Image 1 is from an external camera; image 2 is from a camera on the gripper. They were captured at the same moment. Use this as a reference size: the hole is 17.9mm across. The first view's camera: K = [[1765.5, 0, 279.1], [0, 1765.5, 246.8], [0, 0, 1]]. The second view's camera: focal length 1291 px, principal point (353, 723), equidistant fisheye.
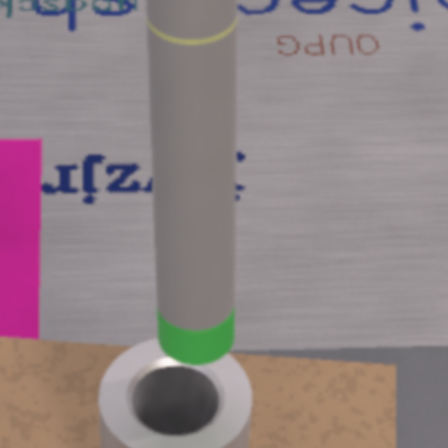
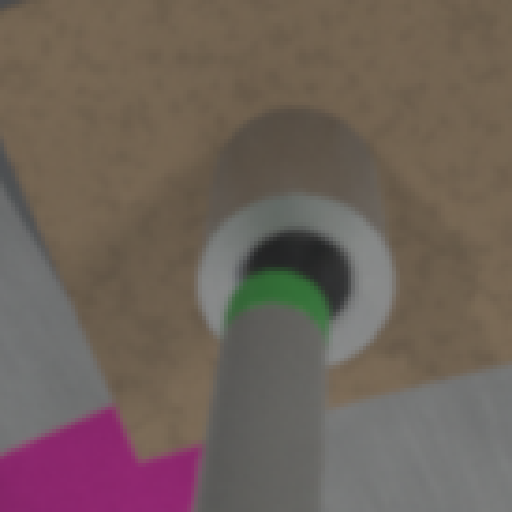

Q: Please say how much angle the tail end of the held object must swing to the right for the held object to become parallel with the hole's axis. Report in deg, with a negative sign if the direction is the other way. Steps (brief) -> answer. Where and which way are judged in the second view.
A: Leading end at (277, 313)
30 mm back along its center line: (266, 424)
If it were straight, that would be at (275, 414)
The difference has a component of 9.5 px to the left
At about 7.84 px/mm, that's 9.5 / 7.84 = 1.2 mm
Its tail end leans asin(1.2 / 30) = 2° that way, so its leading end points to the right
Answer: 2
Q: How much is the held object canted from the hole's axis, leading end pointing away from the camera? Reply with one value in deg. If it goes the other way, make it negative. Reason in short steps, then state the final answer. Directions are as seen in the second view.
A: Leading end at (277, 313)
30 mm back along its center line: (266, 424)
If it were straight, that would be at (275, 414)
The difference has a component of 10.1 px further from the camera
At about 6.77 px/mm, that's 10.1 / 6.77 = 1.5 mm
Its tail end leans asin(1.5 / 30) = 3° that way, so its leading end points nearer to the camera
Answer: -3
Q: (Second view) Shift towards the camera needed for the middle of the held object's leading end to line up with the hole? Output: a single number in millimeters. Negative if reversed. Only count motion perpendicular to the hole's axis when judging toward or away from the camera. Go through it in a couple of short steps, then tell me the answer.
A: The second view: leading end at (277, 313), hole at (296, 285)
The first view: leading end at (196, 339), hole at (175, 396)
Let g be the gap along the axis, d the offset away from the second view's camera, and s the offset to the right in the second view
s ≈ -2.9 mm
In the second view it looks 4.1 mm out along the axis: 0.41 g + 0.91 d + 0.02 s = 4.1
In the first view it looks 11.2 mm out along the axis: 0.6 g + 0.28 d - 0.75 s = 11.2
Solving: g = 16.3 mm, d = -2.8 mm
Answer: -2.8
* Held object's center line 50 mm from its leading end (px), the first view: (193, 152)
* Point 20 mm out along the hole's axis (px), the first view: (177, 335)
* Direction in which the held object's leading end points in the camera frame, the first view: [-0.02, 0.70, 0.71]
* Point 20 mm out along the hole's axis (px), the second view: (296, 341)
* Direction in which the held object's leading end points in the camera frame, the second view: [0.00, -0.72, 0.69]
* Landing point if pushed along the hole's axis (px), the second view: (278, 268)
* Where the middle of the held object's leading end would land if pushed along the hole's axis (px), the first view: (194, 390)
